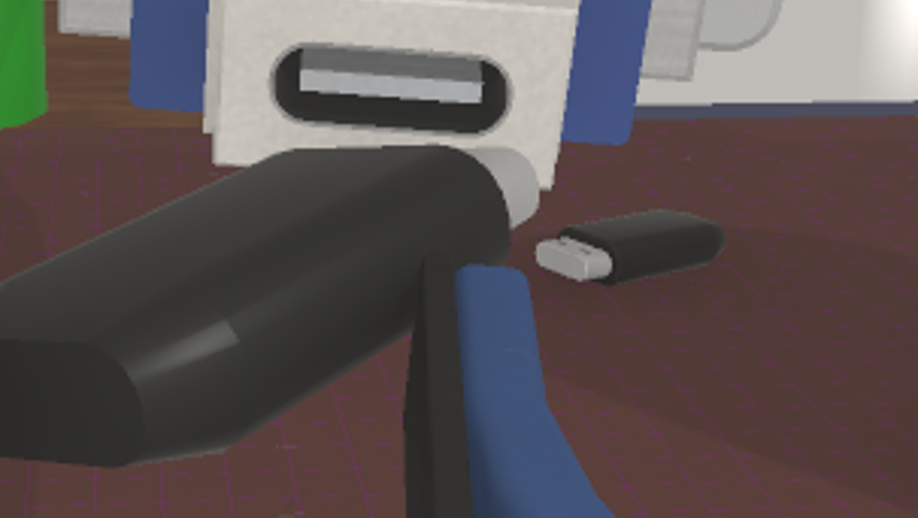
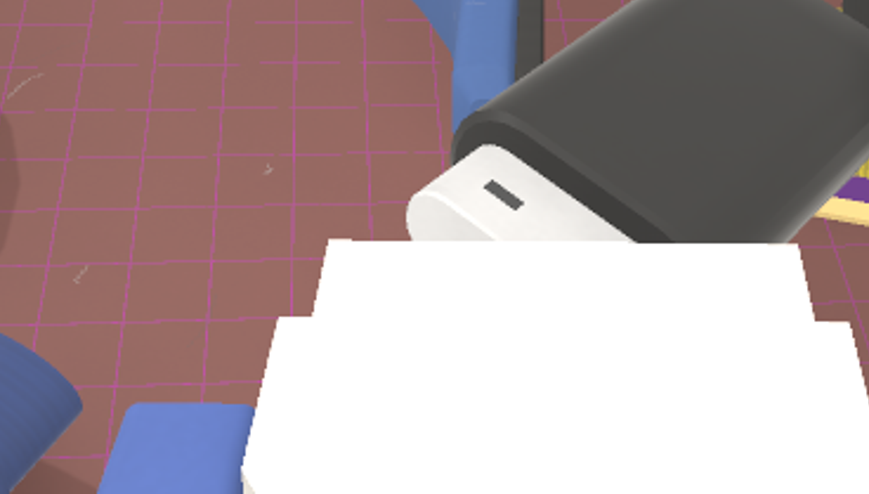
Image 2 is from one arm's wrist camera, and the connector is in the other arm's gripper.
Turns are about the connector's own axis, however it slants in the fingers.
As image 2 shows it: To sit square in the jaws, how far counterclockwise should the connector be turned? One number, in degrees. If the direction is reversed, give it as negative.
18.2
